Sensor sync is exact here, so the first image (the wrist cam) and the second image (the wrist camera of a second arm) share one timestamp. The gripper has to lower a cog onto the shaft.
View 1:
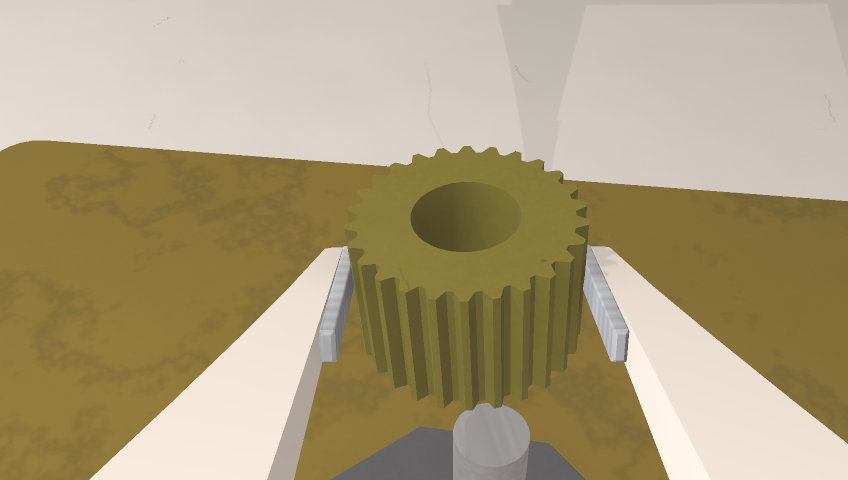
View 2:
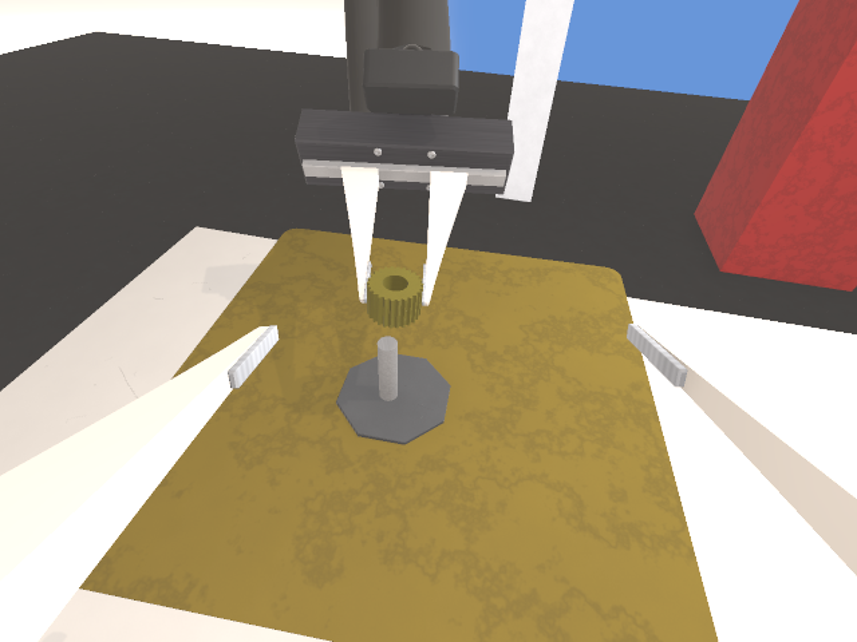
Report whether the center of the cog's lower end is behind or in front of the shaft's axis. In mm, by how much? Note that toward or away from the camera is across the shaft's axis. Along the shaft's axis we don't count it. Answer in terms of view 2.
0 mm
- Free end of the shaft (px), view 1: [491, 433]
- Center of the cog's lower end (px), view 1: [470, 322]
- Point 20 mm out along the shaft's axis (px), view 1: [496, 352]
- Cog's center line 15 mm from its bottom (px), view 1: [466, 243]
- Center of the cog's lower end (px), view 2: [393, 310]
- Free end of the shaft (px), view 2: [387, 343]
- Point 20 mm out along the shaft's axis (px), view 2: [386, 319]
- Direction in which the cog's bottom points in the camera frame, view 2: [-0.09, 0.74, 0.67]
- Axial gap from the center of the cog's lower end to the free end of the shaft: 27 mm
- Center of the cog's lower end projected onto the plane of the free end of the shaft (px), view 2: [394, 343]
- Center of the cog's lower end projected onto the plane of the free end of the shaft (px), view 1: [467, 436]
